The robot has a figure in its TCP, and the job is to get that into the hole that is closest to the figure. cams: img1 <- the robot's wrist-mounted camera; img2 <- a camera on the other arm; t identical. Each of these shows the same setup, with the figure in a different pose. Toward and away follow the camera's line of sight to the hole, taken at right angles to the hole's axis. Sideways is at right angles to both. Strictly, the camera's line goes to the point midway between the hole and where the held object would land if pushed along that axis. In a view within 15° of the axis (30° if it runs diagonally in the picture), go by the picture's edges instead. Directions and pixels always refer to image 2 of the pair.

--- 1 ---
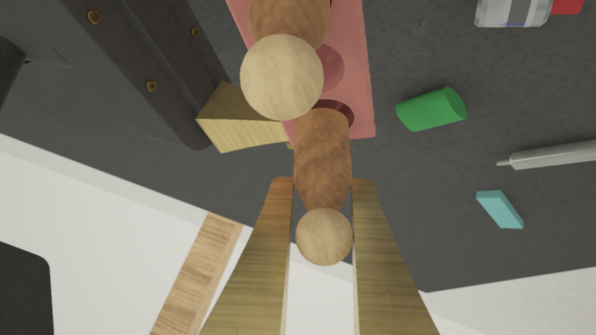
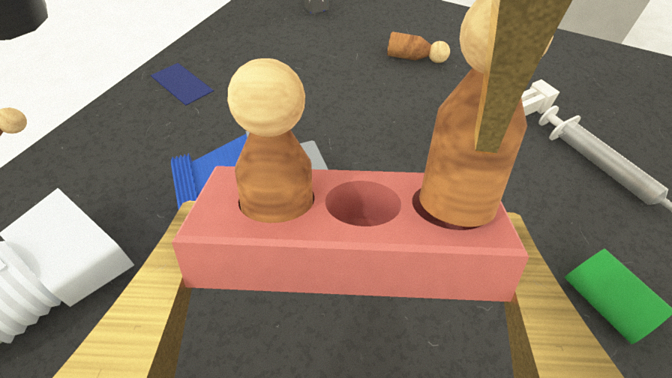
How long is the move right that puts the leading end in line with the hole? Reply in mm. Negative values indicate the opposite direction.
-1.4
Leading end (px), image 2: (456, 204)

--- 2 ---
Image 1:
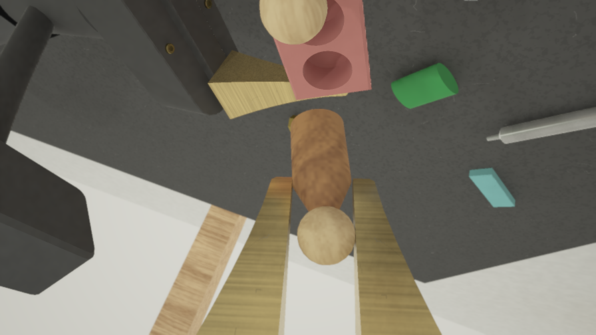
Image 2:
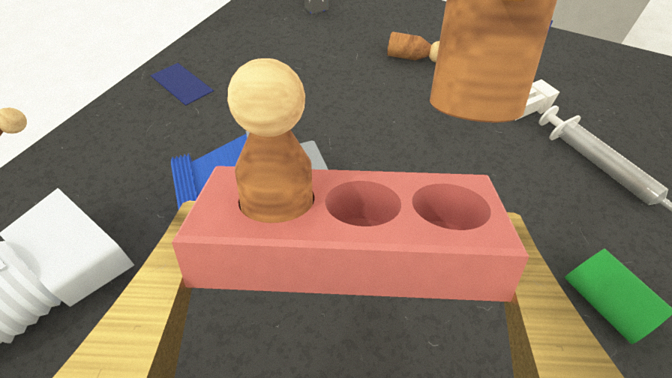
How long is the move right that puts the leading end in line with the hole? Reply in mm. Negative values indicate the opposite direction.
-0.5
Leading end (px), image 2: (475, 107)

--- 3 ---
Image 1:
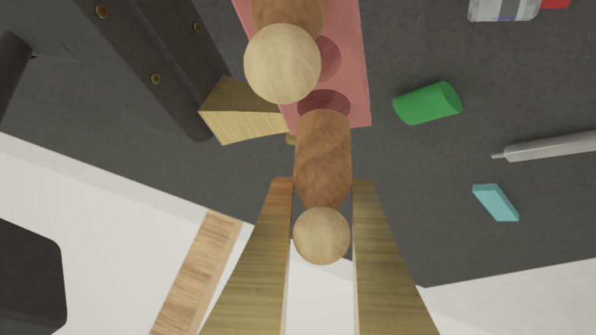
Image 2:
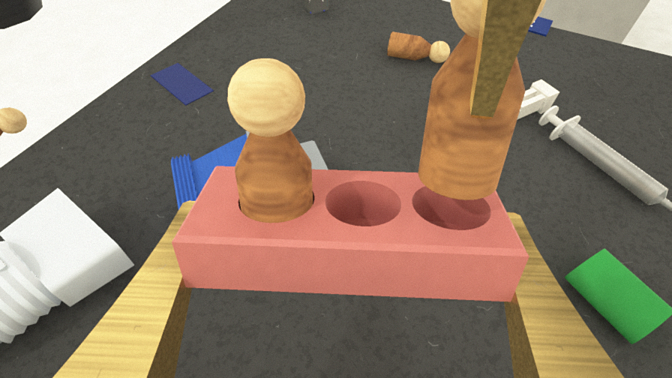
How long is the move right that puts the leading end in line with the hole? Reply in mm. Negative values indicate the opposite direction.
0.0
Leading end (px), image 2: (456, 178)

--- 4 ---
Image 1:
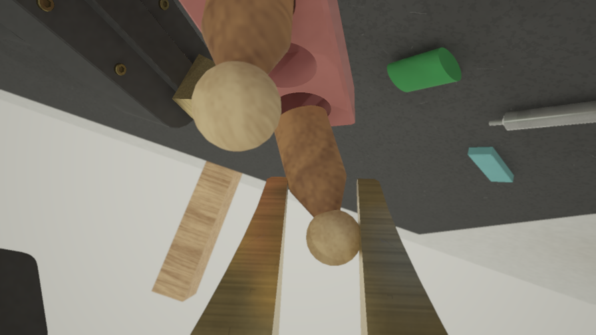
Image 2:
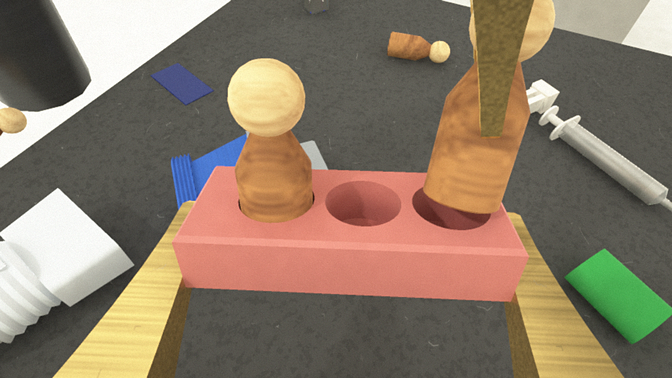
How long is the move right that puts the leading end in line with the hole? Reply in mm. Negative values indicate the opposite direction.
-1.9
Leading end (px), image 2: (459, 198)
